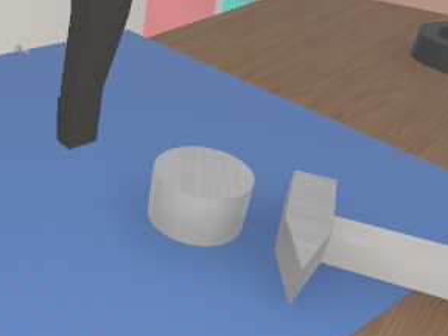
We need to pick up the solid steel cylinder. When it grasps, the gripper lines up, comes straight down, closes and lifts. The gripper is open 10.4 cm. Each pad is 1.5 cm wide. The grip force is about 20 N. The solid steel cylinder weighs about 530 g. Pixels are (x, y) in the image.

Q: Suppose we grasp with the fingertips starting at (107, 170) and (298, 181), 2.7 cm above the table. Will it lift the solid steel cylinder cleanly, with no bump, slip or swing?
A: Yes
